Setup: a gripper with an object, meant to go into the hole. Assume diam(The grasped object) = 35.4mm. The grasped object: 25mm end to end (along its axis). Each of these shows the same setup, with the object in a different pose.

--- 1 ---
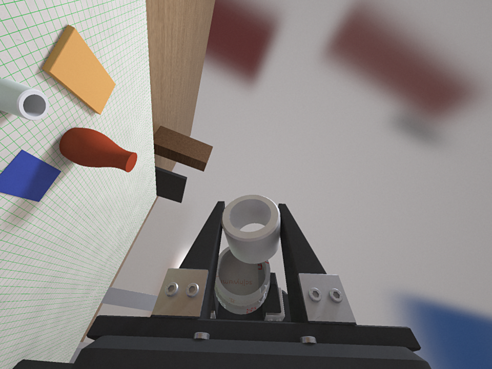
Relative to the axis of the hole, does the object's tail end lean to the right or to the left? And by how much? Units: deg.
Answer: 9 degrees left
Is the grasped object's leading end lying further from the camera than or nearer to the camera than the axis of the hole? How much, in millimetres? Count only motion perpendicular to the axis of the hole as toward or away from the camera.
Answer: 9.1 mm further
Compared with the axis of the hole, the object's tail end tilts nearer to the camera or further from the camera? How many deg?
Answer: 1 degree nearer
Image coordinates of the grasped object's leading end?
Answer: (254, 238)
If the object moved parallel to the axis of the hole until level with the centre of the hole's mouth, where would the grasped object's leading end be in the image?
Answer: (251, 257)
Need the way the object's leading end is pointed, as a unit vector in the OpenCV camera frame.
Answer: [0.13, 0.77, 0.62]

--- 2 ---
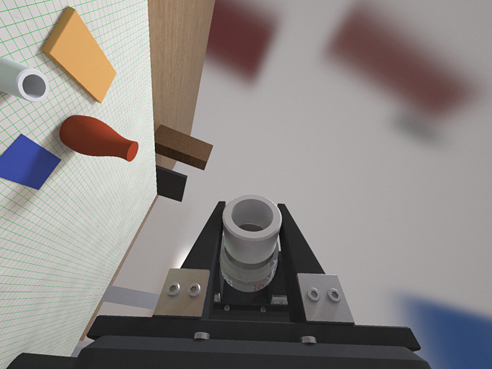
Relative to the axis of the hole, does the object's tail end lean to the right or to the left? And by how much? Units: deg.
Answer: 0 degrees
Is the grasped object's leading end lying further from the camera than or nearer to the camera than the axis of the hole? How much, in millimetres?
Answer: 0.0 mm
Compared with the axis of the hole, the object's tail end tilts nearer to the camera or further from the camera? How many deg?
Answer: 0 degrees
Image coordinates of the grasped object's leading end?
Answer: (250, 238)
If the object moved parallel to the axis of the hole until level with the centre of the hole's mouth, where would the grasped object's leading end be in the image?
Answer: (249, 244)
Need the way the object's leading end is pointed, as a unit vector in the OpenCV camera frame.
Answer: [-0.03, 0.78, 0.63]

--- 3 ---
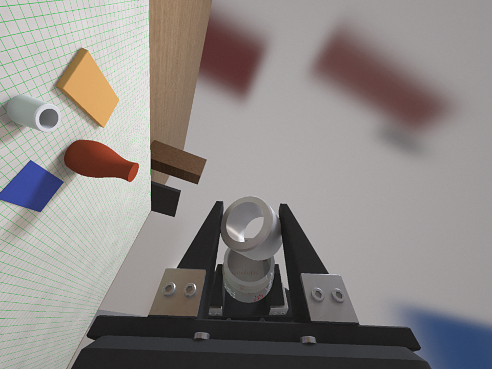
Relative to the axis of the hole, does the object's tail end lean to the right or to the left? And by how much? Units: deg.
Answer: 25 degrees left
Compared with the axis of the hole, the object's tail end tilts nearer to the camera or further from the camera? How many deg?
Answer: 24 degrees nearer
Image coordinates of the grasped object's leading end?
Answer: (259, 233)
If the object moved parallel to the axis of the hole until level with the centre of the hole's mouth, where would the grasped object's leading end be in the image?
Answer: (256, 259)
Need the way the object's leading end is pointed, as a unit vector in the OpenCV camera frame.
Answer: [0.43, 0.53, 0.73]

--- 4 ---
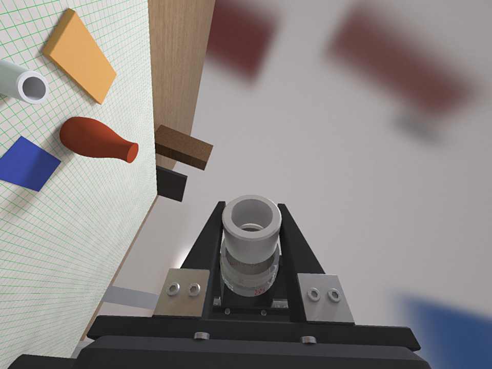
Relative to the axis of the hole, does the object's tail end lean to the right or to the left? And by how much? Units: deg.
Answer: 2 degrees left
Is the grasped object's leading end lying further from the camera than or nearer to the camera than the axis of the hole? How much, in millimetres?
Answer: 2.2 mm further
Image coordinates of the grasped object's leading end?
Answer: (251, 238)
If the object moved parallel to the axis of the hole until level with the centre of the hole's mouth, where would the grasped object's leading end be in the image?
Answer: (250, 245)
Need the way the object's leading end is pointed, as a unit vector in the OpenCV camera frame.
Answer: [0.00, 0.78, 0.63]

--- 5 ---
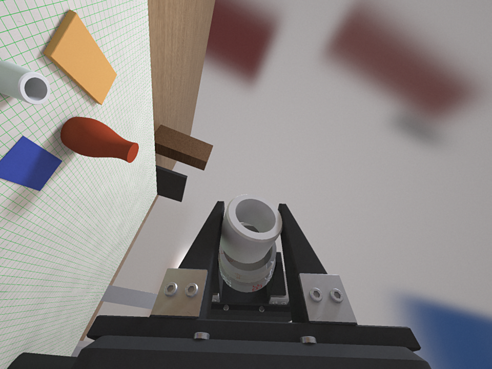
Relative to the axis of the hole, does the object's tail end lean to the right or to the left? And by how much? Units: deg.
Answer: 14 degrees right
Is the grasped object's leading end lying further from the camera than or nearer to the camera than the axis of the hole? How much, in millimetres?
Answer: 0.8 mm nearer
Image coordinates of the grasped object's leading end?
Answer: (244, 237)
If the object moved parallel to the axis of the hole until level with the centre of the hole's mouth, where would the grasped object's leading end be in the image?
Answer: (244, 246)
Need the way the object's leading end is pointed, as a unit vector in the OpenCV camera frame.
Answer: [-0.27, 0.74, 0.61]

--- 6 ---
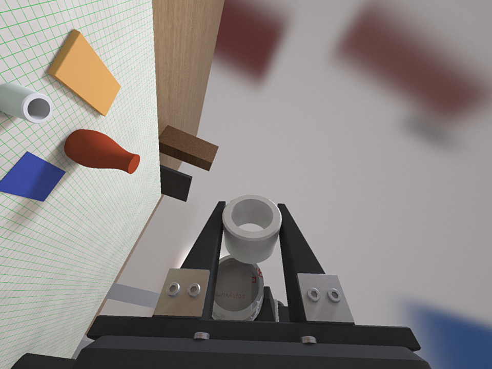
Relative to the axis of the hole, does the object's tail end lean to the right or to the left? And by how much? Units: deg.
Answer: 1 degree left
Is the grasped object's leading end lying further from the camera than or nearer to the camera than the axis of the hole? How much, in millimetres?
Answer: 16.4 mm further
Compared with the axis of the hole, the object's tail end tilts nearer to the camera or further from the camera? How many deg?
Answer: 0 degrees
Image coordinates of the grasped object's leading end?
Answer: (250, 238)
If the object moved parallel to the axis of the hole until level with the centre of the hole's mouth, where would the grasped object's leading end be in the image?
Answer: (248, 259)
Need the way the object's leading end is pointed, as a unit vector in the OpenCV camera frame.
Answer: [-0.02, 0.78, 0.63]

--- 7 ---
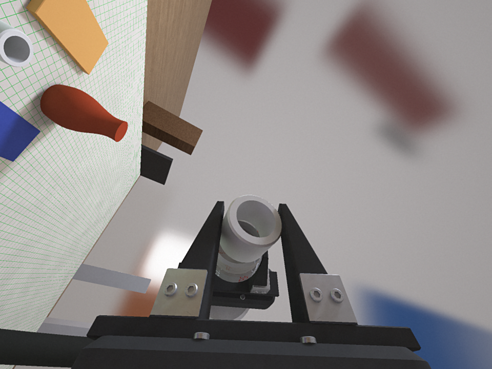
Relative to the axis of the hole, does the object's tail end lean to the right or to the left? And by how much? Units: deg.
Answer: 10 degrees right
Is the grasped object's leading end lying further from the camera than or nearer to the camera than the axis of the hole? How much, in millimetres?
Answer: 4.4 mm nearer
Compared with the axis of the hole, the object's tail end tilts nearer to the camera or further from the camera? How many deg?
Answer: 2 degrees nearer
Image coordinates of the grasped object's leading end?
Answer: (243, 236)
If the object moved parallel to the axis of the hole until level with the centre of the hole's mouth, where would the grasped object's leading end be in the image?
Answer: (240, 246)
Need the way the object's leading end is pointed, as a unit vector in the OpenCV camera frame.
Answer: [-0.32, 0.65, 0.69]
